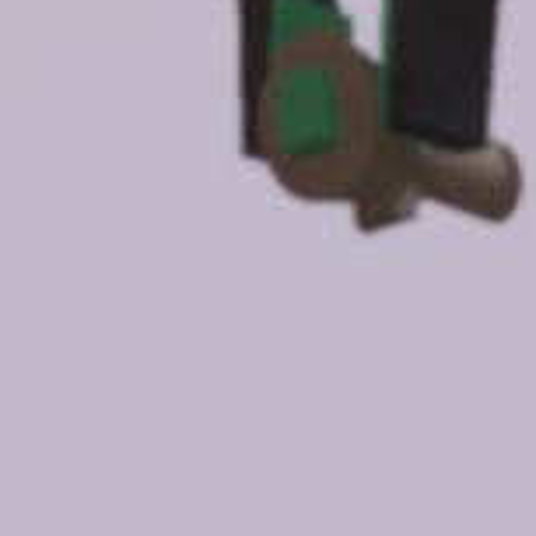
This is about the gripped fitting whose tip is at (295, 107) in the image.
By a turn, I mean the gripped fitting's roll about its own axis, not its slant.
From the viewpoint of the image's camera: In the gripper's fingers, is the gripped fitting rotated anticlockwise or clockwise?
Anticlockwise
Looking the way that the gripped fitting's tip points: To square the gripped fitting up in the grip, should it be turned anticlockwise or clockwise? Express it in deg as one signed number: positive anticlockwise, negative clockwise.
10
